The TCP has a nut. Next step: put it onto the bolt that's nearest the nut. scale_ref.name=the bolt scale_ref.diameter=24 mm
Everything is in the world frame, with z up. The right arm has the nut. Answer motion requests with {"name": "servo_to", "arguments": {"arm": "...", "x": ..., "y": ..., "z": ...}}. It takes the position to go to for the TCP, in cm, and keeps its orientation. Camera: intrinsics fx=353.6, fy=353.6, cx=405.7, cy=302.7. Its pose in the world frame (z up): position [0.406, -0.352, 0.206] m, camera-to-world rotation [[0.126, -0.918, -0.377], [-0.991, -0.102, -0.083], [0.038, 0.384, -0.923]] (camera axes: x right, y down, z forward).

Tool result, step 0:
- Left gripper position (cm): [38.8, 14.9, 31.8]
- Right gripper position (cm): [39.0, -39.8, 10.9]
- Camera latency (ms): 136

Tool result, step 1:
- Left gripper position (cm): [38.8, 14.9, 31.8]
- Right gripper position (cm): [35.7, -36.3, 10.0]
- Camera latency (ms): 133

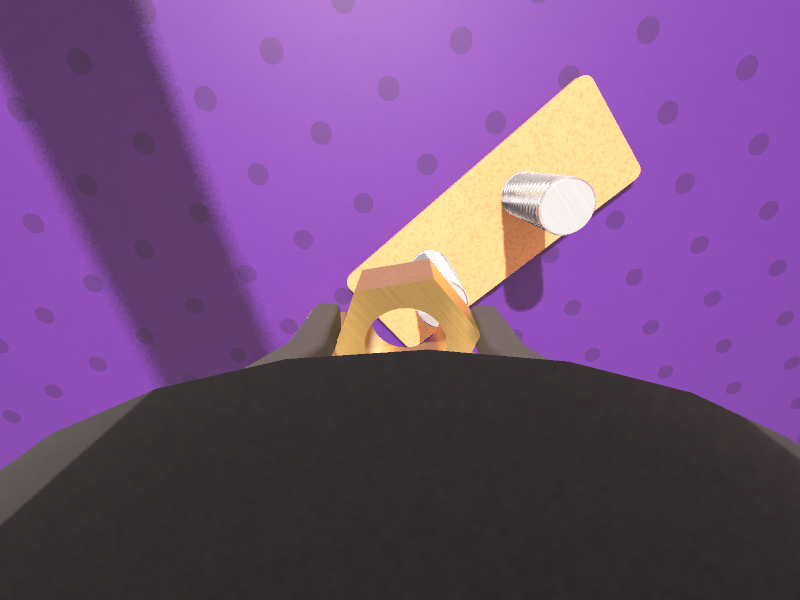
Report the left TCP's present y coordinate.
14.9 cm

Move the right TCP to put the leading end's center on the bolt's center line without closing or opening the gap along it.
{"name": "servo_to", "arguments": {"arm": "right", "x": 35.0, "y": -38.2, "z": 10.0}}

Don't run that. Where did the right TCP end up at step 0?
[39.0, -39.8, 10.9]
